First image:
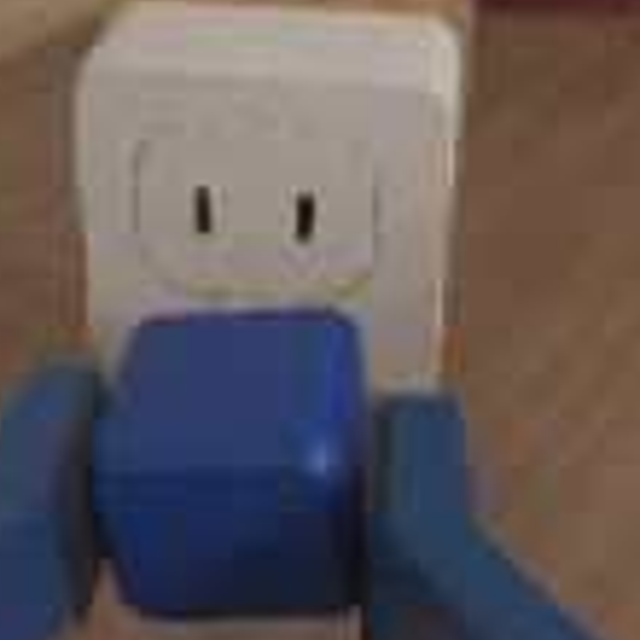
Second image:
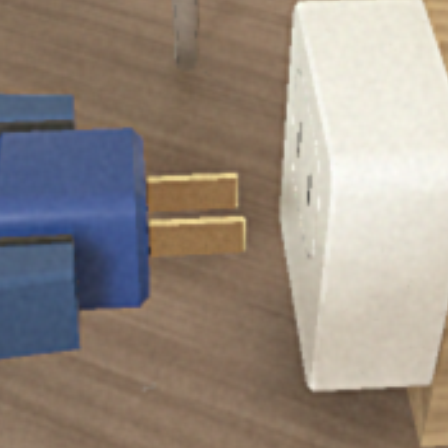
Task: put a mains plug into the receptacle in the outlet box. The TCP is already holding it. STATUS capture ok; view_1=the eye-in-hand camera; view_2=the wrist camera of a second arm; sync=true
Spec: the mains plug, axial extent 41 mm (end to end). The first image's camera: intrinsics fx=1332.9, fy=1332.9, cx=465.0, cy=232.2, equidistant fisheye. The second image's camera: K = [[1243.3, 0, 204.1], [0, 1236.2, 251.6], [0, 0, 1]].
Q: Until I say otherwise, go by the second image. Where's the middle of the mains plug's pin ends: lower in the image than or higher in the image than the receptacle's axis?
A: Lower
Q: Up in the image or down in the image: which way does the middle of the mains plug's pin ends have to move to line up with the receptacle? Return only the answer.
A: Up
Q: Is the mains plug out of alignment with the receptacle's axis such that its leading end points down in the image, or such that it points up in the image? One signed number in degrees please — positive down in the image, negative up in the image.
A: 0
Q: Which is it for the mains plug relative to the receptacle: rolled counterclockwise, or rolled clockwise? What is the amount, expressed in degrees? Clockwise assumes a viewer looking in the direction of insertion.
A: Counterclockwise, 8 degrees
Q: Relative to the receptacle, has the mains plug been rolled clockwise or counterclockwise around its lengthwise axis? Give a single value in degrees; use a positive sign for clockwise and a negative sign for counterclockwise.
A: -8
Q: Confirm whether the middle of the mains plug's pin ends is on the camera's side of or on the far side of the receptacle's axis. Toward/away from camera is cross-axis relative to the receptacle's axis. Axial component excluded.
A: Far side
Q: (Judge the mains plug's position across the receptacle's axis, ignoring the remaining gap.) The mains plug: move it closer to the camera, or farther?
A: Closer
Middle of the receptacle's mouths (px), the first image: (253,215)
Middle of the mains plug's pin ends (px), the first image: (275,309)
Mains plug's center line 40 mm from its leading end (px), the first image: (223,542)
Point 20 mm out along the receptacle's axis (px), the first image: (227,304)
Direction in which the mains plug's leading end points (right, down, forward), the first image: [0.01, -0.50, 0.87]
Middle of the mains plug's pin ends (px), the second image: (241,211)
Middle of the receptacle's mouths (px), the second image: (304,164)
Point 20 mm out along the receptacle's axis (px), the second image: (184,169)
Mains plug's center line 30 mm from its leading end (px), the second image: (61,220)
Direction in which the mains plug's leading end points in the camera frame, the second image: [1.00, -0.05, 0.05]
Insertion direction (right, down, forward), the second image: [1.00, -0.05, 0.05]
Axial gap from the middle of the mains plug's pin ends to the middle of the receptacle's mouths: 10.7 mm
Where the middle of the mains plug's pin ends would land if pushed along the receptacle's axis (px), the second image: (304,209)
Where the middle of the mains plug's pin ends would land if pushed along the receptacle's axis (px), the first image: (286,262)
